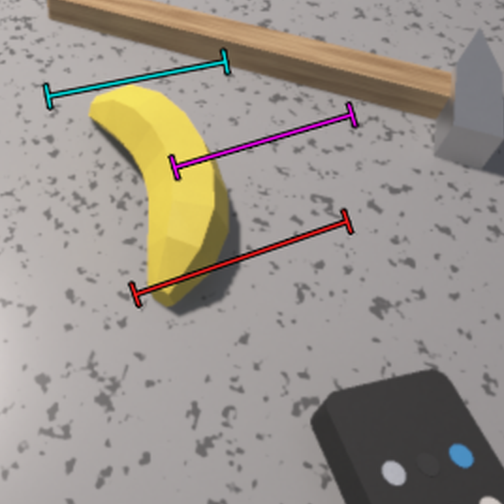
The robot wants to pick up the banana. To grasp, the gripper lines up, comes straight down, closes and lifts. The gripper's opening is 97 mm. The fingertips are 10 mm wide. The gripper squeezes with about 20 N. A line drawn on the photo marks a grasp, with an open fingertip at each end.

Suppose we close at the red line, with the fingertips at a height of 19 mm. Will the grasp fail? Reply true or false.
true
